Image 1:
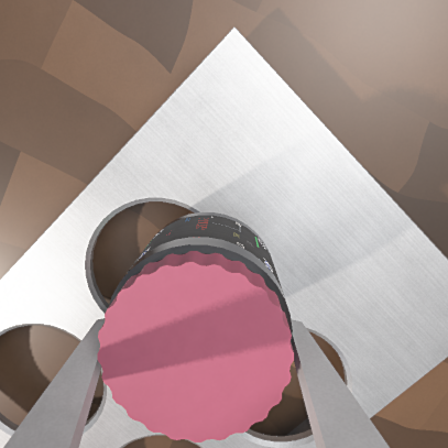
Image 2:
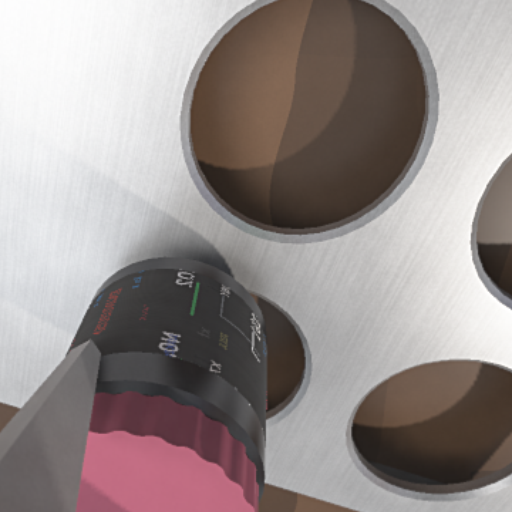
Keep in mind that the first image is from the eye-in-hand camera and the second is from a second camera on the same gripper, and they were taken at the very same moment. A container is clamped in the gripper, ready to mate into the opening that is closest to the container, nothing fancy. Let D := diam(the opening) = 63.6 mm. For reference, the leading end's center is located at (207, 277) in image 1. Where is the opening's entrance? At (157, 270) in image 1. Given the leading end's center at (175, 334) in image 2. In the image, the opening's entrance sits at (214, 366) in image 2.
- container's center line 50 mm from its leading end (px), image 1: (199, 323)
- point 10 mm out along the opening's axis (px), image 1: (154, 276)
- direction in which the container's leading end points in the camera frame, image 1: [0.06, -0.24, 0.97]
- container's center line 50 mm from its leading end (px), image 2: (149, 446)
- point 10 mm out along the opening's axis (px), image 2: (211, 383)
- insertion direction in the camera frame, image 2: [0.18, -0.56, 0.81]
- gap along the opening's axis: 11.2 mm
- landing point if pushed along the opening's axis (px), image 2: (180, 316)
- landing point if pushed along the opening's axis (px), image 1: (207, 269)
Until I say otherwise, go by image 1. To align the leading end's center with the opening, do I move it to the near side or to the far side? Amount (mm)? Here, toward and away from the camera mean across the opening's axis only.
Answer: far side, 5.6 mm
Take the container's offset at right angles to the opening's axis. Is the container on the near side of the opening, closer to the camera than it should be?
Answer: Yes
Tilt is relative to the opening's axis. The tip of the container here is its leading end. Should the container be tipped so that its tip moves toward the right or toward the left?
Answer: Its tip should move toward the left.
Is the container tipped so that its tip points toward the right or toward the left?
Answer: Its tip points toward the right.
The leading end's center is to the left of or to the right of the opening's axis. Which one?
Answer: right
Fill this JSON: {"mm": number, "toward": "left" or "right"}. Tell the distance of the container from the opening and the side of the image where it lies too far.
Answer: {"mm": 22.6, "toward": "right"}
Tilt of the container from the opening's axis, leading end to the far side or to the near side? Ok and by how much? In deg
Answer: near side, 0.8 deg
